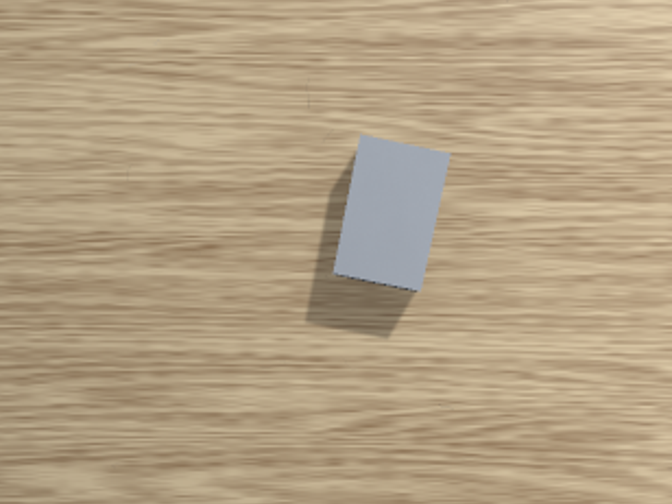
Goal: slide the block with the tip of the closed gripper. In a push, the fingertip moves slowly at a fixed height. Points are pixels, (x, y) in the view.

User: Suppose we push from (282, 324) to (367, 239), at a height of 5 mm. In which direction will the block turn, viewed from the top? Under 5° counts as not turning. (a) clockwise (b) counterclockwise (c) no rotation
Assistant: c
